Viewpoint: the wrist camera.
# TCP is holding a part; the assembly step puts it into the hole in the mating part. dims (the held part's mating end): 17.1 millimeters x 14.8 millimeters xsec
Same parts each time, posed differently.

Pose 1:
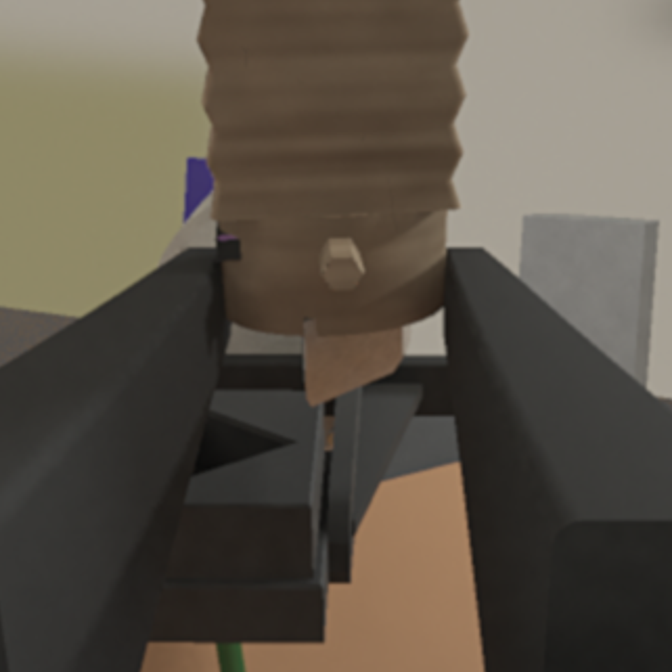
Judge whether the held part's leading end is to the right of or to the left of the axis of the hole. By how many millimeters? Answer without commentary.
Right, 19 mm

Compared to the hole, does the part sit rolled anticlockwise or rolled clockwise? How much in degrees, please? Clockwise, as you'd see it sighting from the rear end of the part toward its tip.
Anticlockwise, 7°

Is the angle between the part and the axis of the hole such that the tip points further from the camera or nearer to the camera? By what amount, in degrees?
Further, 3°
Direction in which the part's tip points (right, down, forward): [0.00, 0.90, 0.43]

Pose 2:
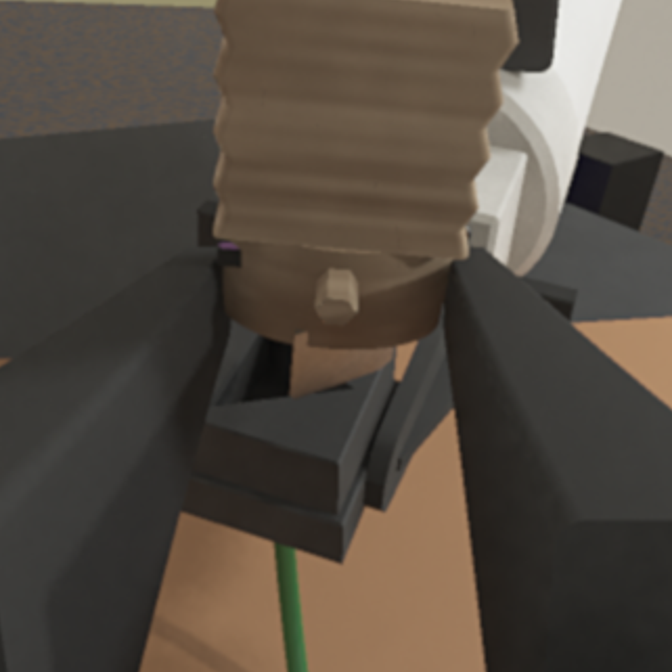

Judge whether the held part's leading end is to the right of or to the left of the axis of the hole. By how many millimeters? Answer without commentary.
Right, 8 mm

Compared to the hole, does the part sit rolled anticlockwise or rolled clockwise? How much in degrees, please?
Anticlockwise, 18°

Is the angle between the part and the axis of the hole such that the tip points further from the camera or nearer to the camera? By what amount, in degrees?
Further, 1°
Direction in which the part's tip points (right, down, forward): [-0.11, 0.77, 0.63]

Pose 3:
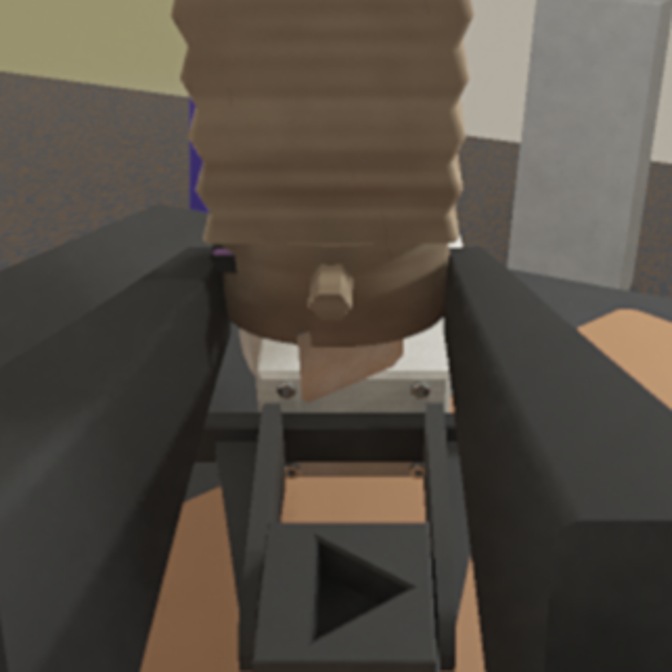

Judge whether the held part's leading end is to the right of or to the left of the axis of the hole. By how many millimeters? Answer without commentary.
0 mm

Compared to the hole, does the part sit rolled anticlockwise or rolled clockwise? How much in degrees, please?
0°

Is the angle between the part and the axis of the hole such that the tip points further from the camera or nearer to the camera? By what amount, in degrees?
0°
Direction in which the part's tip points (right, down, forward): [0.00, 0.80, 0.61]

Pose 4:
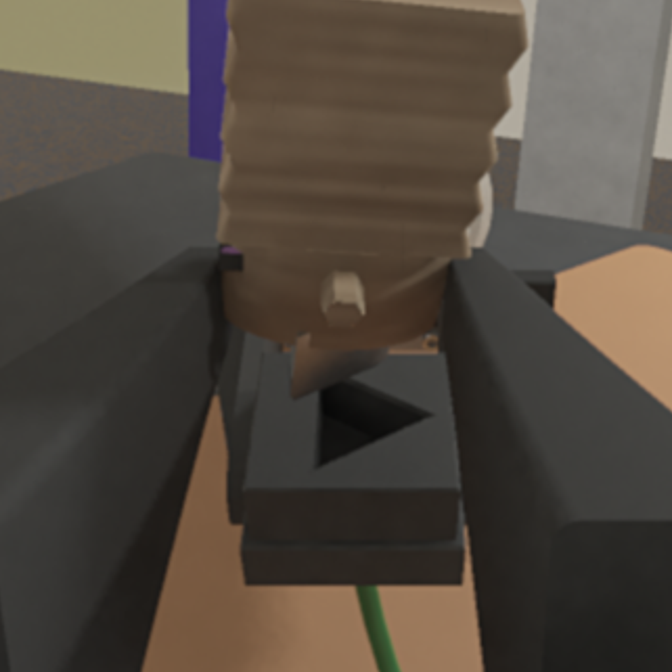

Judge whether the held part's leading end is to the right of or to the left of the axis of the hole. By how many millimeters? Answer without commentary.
Left, 5 mm

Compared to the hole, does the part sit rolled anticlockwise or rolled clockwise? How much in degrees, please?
Anticlockwise, 4°

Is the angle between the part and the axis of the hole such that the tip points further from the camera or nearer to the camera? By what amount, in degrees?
Further, 3°
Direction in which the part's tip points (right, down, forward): [-0.14, 0.76, 0.63]

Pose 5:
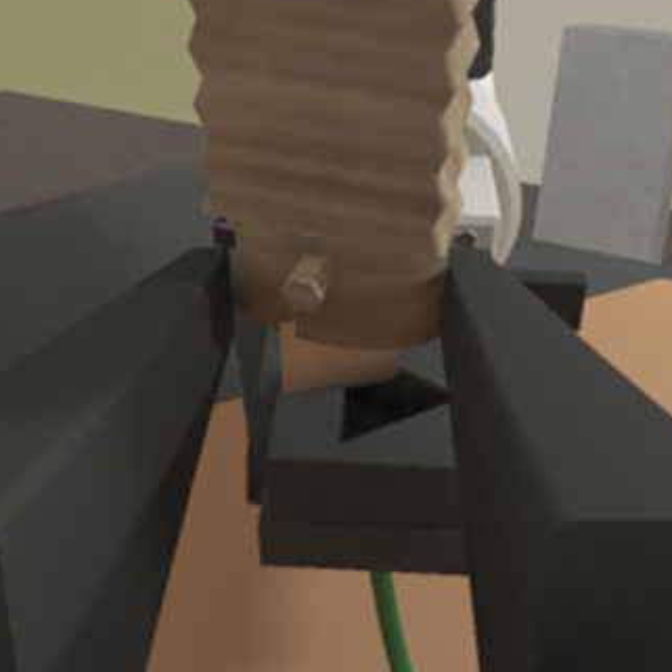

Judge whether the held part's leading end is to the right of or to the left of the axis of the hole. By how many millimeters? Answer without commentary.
Left, 7 mm

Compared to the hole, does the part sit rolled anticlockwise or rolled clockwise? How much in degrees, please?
Clockwise, 14°

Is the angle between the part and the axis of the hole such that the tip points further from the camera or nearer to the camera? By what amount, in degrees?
0°
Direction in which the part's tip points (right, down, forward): [-0.03, 0.82, 0.57]

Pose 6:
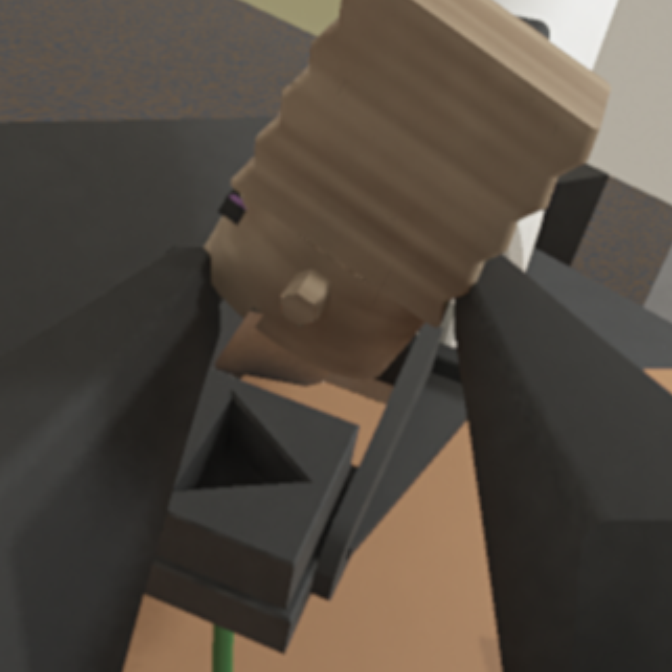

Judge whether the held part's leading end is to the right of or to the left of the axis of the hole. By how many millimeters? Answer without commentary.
Right, 2 mm

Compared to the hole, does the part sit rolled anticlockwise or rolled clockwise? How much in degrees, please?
Clockwise, 1°

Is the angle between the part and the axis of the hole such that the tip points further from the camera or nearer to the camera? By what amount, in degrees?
Further, 3°
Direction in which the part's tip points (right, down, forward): [-0.48, 0.65, 0.58]

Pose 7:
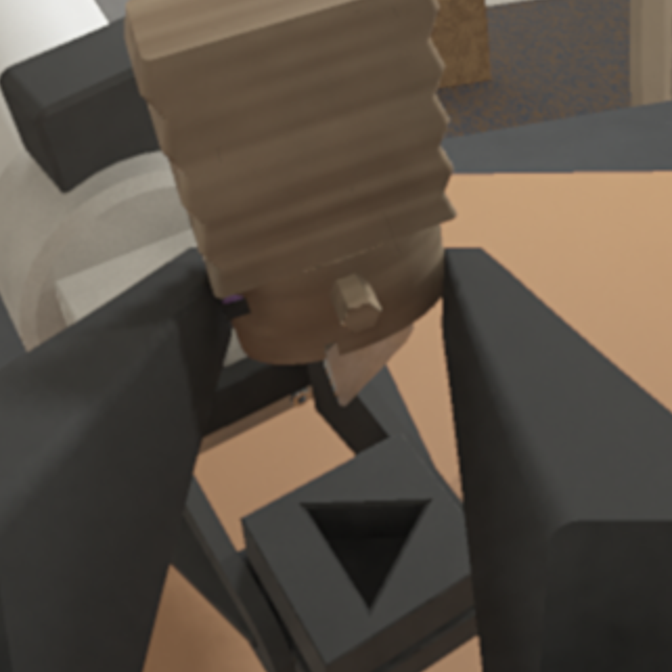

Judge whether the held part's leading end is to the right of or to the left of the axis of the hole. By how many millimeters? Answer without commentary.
Left, 2 mm

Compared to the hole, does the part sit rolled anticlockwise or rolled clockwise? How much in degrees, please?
Clockwise, 13°

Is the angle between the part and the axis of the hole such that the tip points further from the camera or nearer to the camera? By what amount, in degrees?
Further, 1°
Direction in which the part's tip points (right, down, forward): [0.12, 0.72, 0.69]

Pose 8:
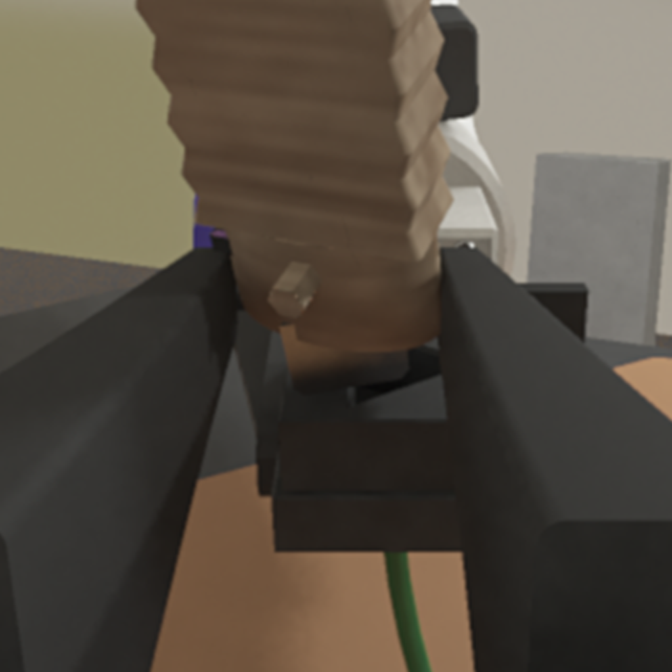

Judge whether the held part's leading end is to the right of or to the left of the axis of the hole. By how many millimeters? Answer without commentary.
Left, 7 mm

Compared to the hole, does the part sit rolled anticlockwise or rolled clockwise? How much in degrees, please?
Clockwise, 23°

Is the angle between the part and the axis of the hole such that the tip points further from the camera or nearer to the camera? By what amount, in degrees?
Further, 11°
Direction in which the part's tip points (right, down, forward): [0.10, 0.80, 0.59]
